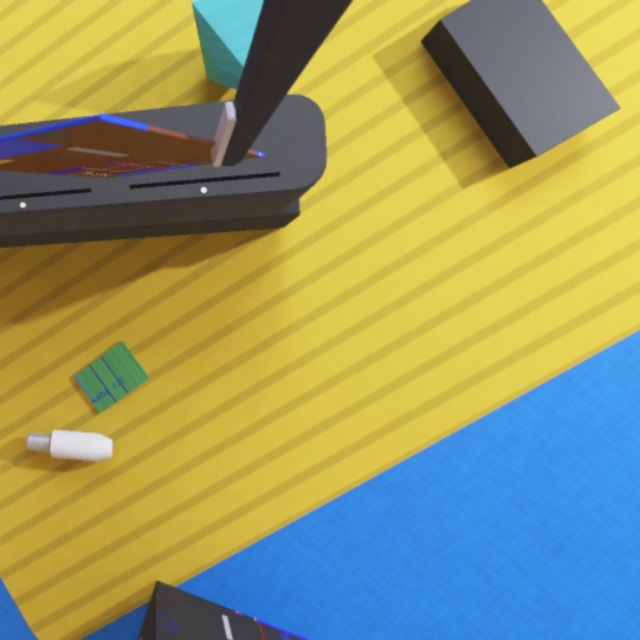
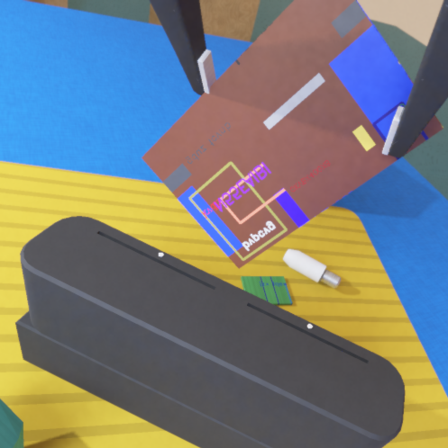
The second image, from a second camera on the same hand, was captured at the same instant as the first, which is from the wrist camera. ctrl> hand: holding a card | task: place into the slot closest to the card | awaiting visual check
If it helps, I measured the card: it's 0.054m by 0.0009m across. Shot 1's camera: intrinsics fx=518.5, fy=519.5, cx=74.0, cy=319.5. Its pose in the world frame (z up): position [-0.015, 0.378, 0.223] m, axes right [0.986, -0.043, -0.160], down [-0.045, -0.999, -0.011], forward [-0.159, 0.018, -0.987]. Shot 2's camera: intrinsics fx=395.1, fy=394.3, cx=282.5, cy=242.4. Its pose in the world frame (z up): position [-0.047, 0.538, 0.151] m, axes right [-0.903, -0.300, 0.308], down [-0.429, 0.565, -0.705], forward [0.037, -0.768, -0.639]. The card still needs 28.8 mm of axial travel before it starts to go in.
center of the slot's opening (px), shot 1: (203, 180)
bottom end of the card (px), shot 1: (179, 167)
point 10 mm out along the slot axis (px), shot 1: (205, 172)
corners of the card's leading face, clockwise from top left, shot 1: (112, 175), (259, 154), (259, 157), (112, 177)
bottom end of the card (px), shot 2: (192, 215)
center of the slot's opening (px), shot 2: (156, 260)
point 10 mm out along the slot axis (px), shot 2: (158, 243)
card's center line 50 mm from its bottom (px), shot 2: (292, 130)
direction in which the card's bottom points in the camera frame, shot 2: [-0.74, 0.50, 0.44]
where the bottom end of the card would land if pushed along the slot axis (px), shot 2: (180, 266)
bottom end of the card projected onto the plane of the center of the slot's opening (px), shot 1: (176, 190)
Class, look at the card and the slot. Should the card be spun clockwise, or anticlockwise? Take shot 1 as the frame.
anticlockwise
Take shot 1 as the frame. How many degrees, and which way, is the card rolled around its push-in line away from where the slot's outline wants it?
3° clockwise.
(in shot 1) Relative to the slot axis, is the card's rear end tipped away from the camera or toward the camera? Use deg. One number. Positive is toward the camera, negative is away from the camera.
18
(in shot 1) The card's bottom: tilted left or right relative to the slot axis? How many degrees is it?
right, 24 deg
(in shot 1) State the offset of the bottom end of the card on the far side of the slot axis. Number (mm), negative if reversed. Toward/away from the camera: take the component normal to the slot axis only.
-5.2
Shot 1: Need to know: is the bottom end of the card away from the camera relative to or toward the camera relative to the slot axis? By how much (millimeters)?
toward, 5.2 mm
